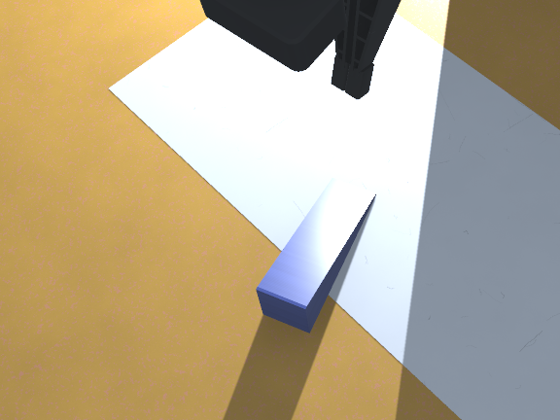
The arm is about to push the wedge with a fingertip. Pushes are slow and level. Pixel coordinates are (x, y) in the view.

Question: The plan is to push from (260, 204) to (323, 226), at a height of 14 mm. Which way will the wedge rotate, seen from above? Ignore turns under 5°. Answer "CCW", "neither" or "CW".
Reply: CW
